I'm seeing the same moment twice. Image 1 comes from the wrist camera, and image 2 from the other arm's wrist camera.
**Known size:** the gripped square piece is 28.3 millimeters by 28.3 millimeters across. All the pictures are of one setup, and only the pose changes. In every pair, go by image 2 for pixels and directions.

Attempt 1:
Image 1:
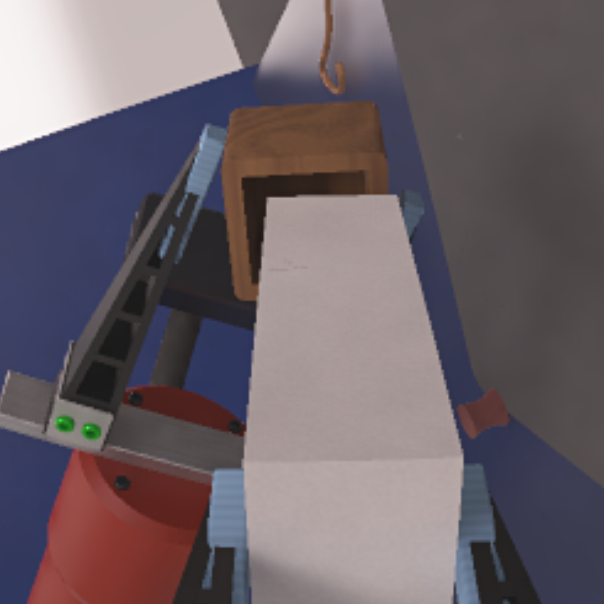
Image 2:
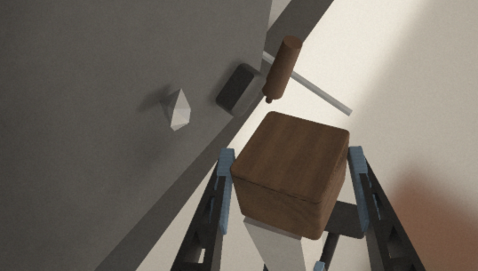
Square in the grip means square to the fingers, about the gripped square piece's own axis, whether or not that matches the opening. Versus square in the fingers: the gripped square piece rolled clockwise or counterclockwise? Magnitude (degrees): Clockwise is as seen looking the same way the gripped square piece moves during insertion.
0.0 deg
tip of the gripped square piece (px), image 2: [282, 205]
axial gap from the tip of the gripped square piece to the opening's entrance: 8 mm

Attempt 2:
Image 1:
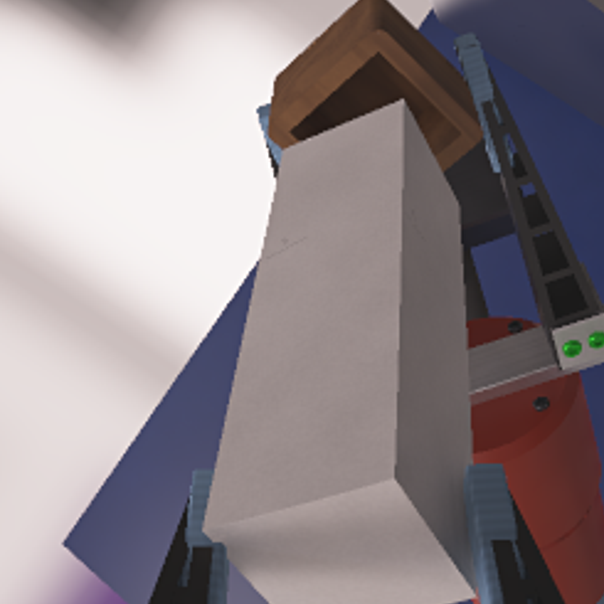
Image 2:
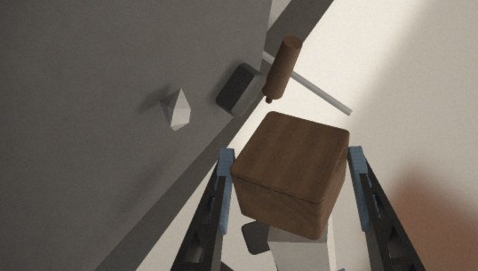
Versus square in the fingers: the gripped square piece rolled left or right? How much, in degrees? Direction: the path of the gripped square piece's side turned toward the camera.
26.9 deg left
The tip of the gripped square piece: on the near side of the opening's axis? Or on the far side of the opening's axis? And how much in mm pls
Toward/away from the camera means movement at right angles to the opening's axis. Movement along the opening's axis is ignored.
0 mm
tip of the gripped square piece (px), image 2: [299, 217]
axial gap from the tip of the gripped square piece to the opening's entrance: 20 mm

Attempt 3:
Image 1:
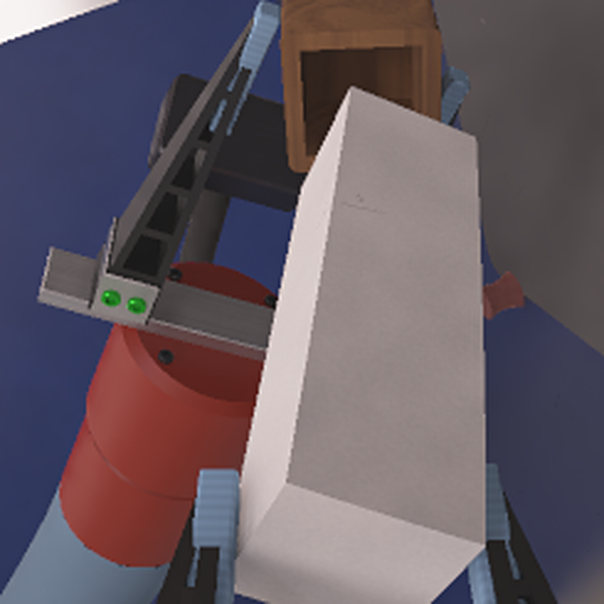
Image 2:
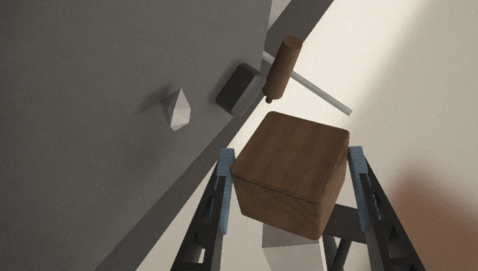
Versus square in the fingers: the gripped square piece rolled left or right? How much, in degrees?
22.4 deg right
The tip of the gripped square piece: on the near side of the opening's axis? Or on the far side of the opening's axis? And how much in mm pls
2 mm to the far side
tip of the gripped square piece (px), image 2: [290, 222]
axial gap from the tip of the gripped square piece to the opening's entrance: 29 mm

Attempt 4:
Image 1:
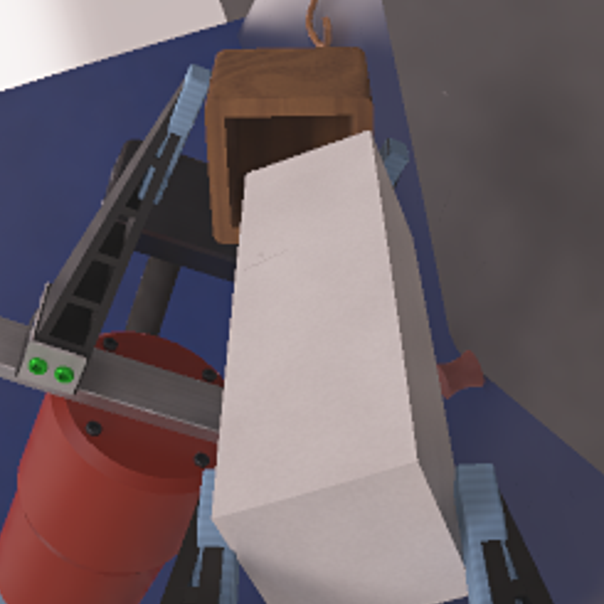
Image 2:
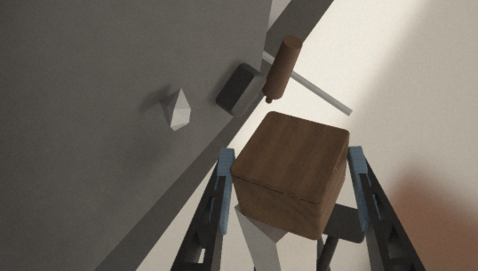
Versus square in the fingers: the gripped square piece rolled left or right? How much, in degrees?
20.2 deg left
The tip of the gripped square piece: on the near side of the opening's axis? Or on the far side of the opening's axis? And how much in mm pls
2 mm to the far side
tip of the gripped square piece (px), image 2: [275, 206]
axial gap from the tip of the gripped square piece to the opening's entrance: 11 mm

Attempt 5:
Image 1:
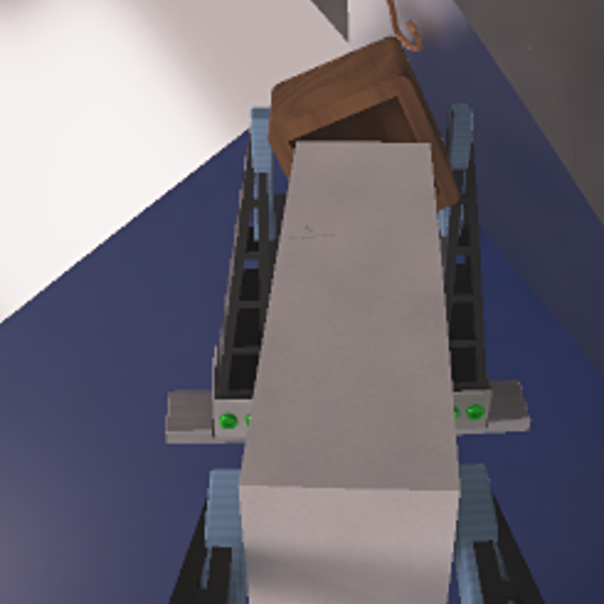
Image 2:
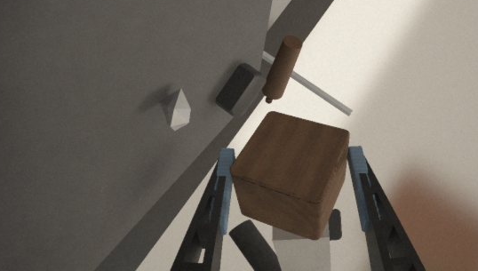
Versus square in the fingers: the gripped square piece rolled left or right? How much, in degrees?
0.0 deg
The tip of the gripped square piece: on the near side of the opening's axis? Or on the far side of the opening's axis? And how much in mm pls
5 mm to the far side
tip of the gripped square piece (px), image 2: [300, 215]
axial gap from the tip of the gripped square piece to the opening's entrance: 28 mm
